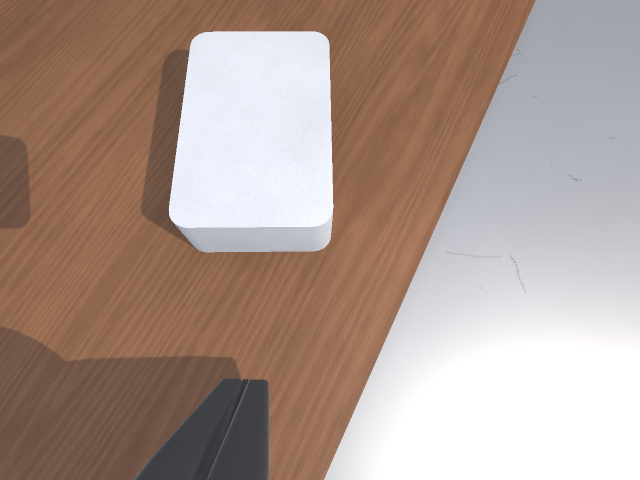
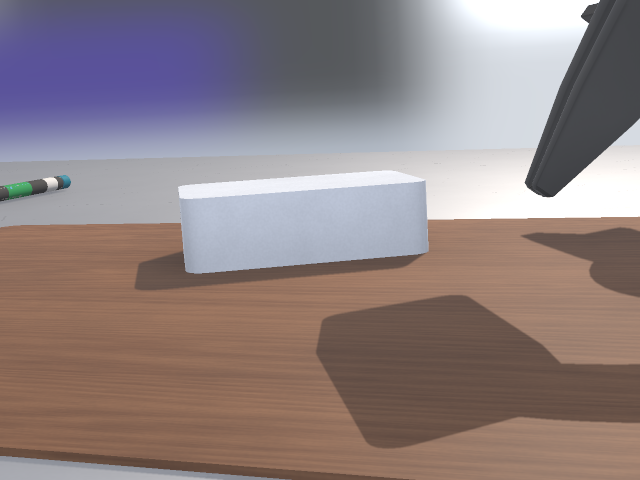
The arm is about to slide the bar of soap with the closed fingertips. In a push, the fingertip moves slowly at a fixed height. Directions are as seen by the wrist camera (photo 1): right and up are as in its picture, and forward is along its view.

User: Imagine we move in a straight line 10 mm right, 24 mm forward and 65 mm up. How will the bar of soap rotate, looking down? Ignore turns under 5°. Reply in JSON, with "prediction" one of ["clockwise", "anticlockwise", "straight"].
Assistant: {"prediction": "anticlockwise"}
